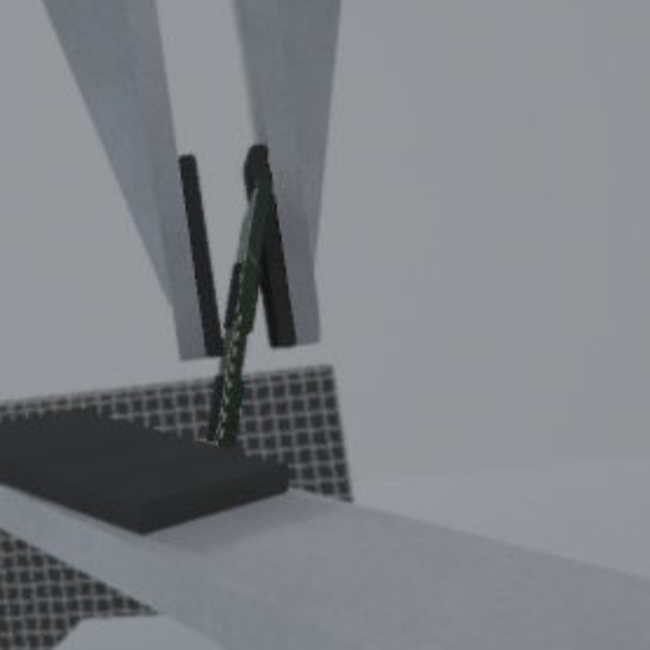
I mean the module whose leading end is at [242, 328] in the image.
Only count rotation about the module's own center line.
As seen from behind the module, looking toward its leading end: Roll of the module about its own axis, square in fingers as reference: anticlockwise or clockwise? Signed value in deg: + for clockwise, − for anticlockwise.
-17
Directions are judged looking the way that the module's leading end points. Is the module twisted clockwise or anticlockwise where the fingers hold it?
anticlockwise
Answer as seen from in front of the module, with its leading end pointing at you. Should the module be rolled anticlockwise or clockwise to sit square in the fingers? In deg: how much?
anticlockwise, 17°
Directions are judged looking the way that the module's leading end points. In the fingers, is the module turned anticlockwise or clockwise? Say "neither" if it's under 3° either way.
anticlockwise
